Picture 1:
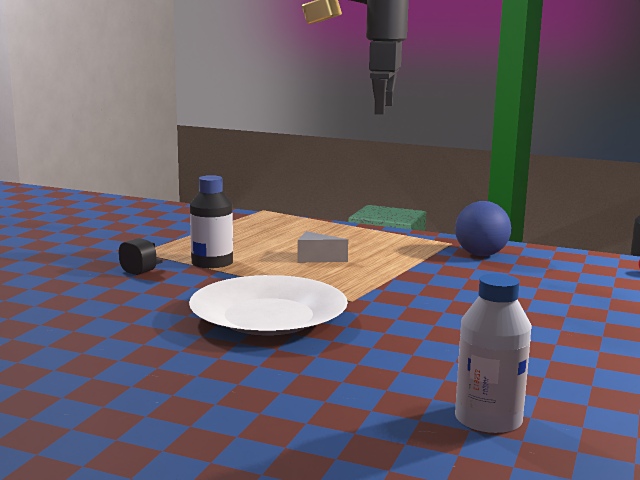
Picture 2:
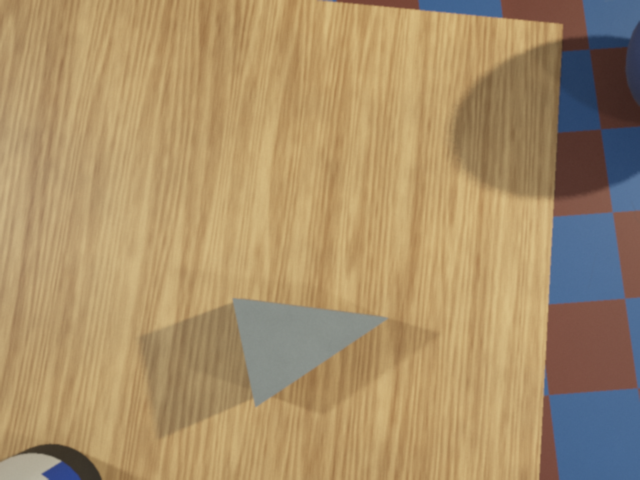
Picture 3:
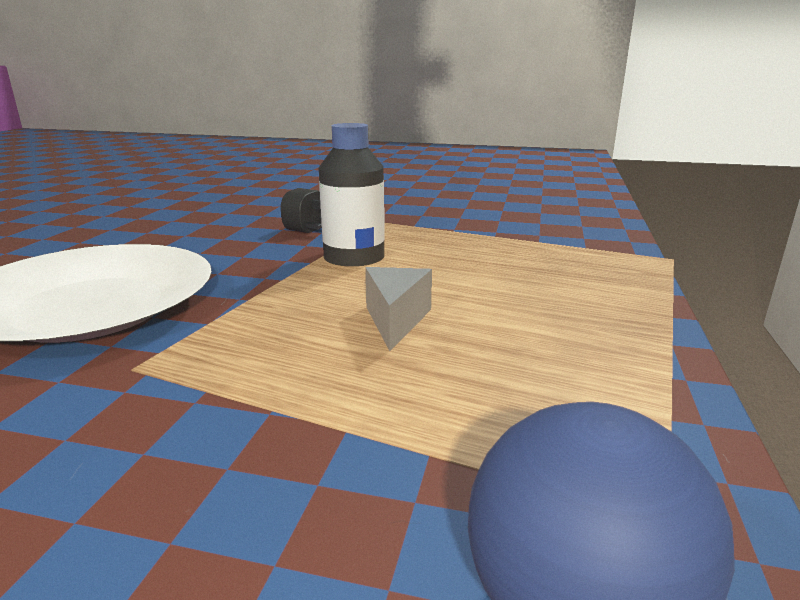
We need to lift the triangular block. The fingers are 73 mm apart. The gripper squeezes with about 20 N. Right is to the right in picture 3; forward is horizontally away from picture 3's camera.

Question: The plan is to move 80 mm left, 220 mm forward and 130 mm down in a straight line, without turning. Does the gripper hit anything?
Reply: Yes.
